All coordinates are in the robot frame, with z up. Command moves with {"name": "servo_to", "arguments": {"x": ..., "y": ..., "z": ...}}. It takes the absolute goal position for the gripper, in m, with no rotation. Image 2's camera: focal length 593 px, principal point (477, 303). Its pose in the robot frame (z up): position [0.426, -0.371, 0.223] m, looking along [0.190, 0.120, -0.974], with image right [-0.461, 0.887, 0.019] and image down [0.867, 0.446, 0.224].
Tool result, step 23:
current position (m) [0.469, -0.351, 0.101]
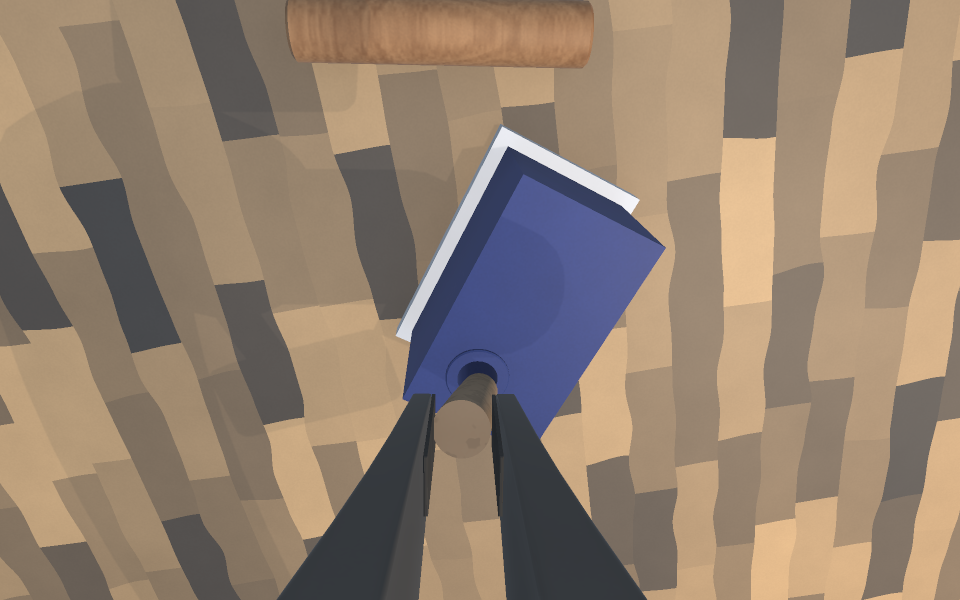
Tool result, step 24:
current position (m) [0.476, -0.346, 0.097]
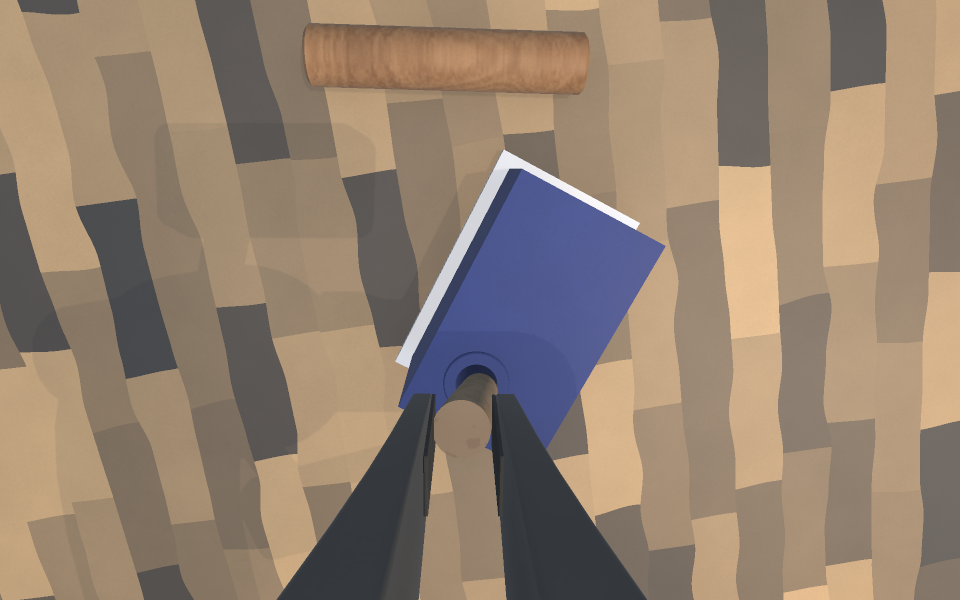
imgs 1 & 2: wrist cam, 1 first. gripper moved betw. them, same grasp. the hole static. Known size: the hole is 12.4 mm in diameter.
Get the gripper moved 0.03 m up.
{"name": "servo_to", "arguments": {"x": 0.476, "y": -0.346, "z": 0.127}}

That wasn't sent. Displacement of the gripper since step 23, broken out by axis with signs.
[0.007, 0.005, -0.004]
